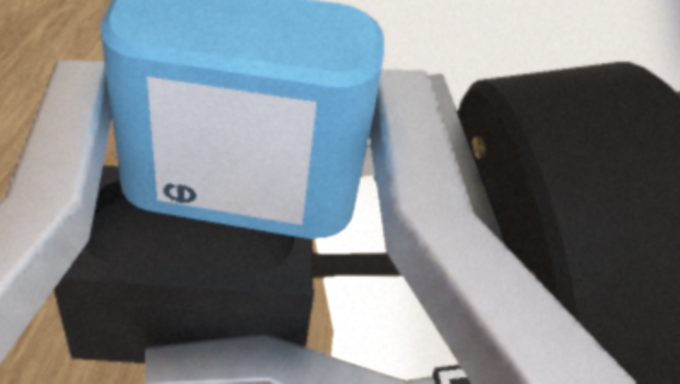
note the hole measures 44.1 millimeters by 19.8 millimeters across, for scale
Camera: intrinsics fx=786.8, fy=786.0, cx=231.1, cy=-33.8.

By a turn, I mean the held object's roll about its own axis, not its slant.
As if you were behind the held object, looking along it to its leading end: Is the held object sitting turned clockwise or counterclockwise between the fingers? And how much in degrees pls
Clockwise, 9 deg
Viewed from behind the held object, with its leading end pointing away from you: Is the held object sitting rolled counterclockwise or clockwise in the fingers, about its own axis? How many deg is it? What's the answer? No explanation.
Clockwise, 9 deg
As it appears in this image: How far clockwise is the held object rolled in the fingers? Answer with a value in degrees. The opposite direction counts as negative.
9
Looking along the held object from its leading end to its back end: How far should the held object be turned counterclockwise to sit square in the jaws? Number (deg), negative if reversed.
-9
